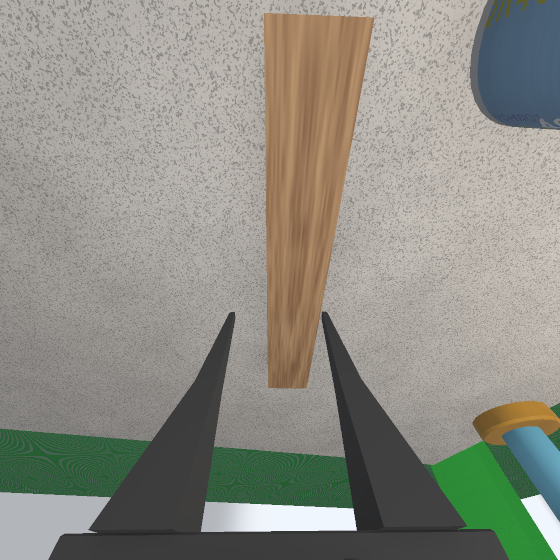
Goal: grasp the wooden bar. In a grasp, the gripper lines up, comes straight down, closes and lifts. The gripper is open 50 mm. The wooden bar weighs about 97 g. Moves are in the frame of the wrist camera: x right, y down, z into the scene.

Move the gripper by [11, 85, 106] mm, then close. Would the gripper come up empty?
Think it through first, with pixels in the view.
Open fingertips: [265, 380] and [313, 380]
Their height above the table: 10 mm
Way in: clear.
The fingers overlap it by 6 mm from their tips.
Width at the pads: 39 mm
Once gripped, the pads press on it head-on.
Weight: about 97 g
Center of mass: [295, 285], 125 mm horizontally from the middle of where it's gripped
The pads can hold that.
Answer: No
